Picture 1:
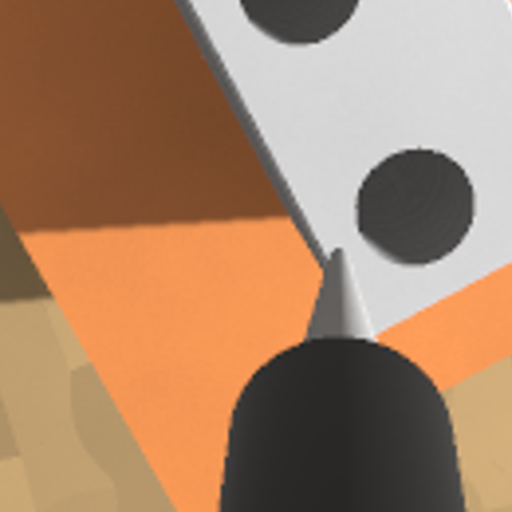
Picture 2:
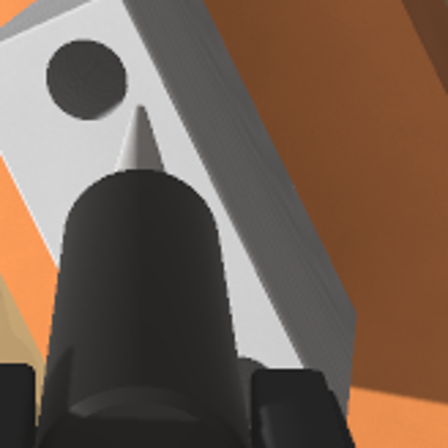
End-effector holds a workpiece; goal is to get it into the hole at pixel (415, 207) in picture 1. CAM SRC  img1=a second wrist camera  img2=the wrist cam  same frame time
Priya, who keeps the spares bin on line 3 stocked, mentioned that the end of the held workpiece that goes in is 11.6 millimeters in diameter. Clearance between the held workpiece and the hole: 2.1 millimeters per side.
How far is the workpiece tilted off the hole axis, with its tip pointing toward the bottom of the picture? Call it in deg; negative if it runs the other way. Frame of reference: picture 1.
0

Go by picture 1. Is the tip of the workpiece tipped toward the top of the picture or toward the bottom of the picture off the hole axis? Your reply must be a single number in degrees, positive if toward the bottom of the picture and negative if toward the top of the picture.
0
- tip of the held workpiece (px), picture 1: (339, 257)
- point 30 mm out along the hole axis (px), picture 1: (479, 283)
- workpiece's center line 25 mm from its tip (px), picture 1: (339, 329)
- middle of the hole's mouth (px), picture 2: (86, 80)
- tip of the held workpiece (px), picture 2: (139, 111)
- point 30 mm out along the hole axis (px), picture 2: (43, 128)
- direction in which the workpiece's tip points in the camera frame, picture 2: [0.09, -0.19, 0.98]
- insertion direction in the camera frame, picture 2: [0.29, -0.17, 0.94]
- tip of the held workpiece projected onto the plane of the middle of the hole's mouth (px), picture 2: (158, 83)
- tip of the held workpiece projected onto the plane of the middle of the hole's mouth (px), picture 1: (311, 215)
